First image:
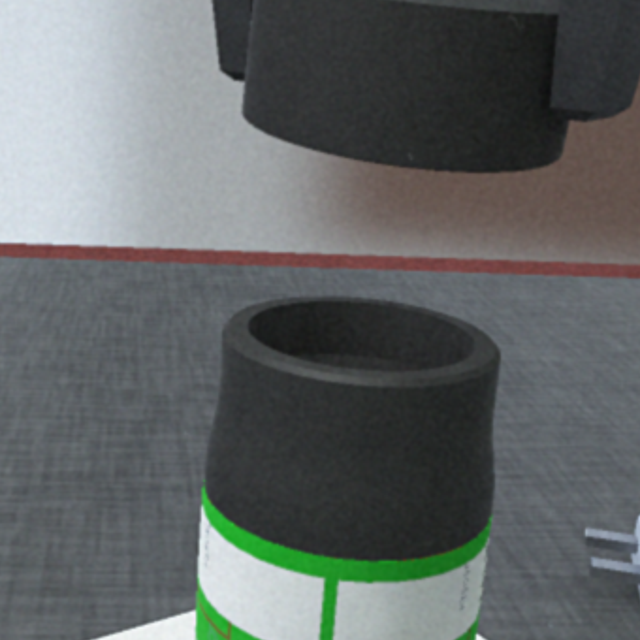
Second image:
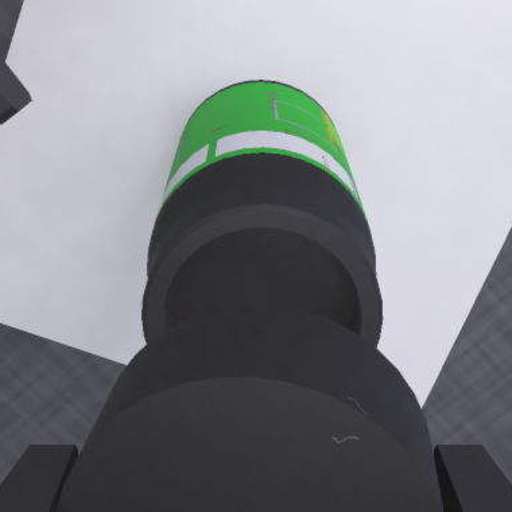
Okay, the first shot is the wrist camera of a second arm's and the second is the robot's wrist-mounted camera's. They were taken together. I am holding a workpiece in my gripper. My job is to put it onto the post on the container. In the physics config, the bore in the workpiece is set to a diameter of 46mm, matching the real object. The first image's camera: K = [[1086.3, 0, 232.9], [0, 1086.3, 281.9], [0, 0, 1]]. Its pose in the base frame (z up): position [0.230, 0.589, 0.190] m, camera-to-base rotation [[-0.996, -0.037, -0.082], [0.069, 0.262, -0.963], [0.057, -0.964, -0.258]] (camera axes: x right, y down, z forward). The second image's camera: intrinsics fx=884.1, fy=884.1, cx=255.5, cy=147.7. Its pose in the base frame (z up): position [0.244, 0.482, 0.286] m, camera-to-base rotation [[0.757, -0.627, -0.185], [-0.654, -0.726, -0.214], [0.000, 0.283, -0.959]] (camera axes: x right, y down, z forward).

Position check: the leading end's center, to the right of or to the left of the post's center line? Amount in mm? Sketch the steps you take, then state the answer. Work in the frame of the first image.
Leading end at (399, 129), post at (360, 332)
Gap along the axis ≈ 32.6 mm
Pushed straight on, it lands at (380, 324)
Its miss has a component of 19.0 px right
Scale that way ≈ 6.12 px/mm
Offset = 19.0 / 6.12 = 3.1 mm
Answer: right, 3.1 mm
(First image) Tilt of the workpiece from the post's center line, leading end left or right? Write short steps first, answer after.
Leading end at (399, 129)
10 mm back along its center line: (409, 66)
If it were straight, that would be at (405, 65)
The difference has a component of 3.7 px right
At about 6.45 px/mm, that's 3.7 / 6.45 = 0.6 mm
Its back end leans asin(0.6 / 10) = 3° that way, so its leading end points left
Answer: left
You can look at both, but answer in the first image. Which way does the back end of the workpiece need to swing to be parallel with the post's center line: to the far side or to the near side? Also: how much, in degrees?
far side, 5 deg
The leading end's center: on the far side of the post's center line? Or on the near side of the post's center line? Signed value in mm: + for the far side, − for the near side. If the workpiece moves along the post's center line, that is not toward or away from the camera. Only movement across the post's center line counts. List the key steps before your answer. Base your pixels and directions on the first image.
The first image: leading end at (399, 129), post at (360, 332)
The second image: leading end at (263, 459), post at (262, 320)
Let g be the gap along the axis, d the offset away from the first image's camera, and s the offset to the right in the first image
s ≈ 3.1 mm
In the first image it looks 32.8 mm out along the axis: 0.96 g + 0.29 d = 32.8
In the second image it looks 20.8 mm out along the axis: 0.46 g + 0.79 d + 0.41 s = 20.8
Solving: g = 32.4 mm, d = 5.9 mm
Answer: 5.9
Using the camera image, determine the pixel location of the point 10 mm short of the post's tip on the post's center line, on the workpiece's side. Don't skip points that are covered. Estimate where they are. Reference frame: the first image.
(366, 273)
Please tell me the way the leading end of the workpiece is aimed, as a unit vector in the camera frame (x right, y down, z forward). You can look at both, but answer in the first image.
[-0.10, 0.93, 0.35]
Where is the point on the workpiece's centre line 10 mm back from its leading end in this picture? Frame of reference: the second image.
(257, 500)
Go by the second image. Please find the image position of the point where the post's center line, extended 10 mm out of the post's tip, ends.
(262, 347)
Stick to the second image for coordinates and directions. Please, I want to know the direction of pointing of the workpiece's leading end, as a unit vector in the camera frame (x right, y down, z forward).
[0.09, -0.23, 0.97]
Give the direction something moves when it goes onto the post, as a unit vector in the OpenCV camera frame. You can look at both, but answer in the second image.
[0.00, -0.28, 0.96]
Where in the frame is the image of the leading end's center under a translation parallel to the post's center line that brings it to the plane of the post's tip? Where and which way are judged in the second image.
(261, 351)
